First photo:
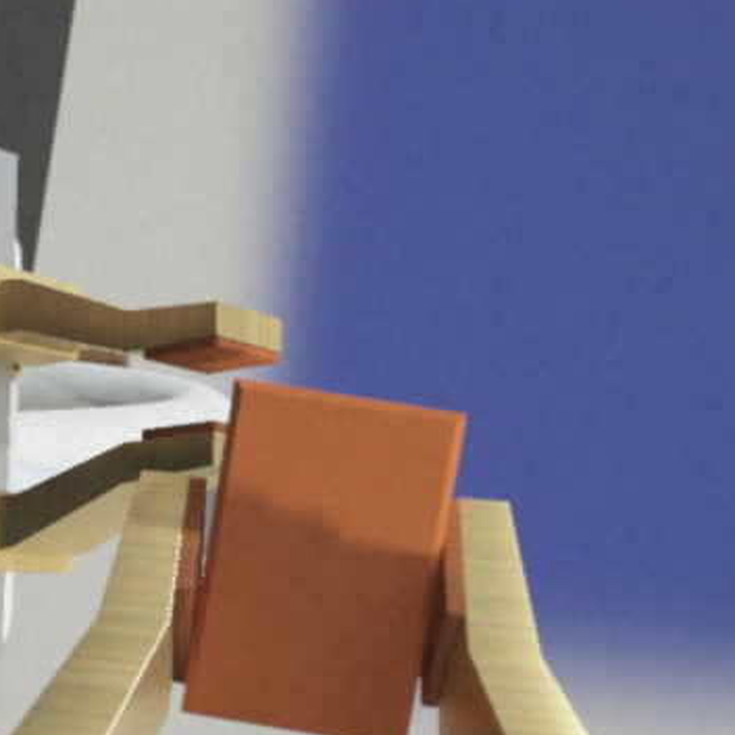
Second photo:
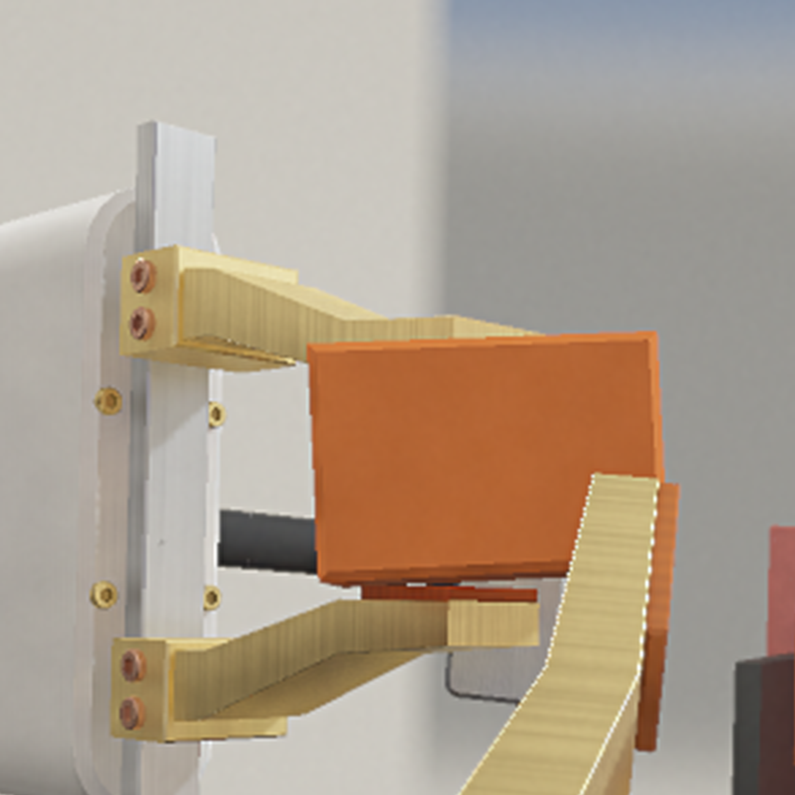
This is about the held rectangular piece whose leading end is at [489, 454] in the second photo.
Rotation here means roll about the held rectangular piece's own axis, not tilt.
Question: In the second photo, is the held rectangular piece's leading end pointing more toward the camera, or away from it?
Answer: Toward
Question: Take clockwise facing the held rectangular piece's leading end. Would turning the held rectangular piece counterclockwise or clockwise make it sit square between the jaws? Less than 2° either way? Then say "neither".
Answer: Clockwise
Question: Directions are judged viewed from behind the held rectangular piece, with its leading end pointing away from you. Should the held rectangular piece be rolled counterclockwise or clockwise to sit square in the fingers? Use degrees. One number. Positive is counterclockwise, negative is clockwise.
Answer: 4.2
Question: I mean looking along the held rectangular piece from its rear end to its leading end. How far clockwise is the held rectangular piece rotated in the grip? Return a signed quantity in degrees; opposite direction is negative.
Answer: 4.2
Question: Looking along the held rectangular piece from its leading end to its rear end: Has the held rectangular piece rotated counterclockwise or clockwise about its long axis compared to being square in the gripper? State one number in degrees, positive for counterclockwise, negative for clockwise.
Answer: 4.2
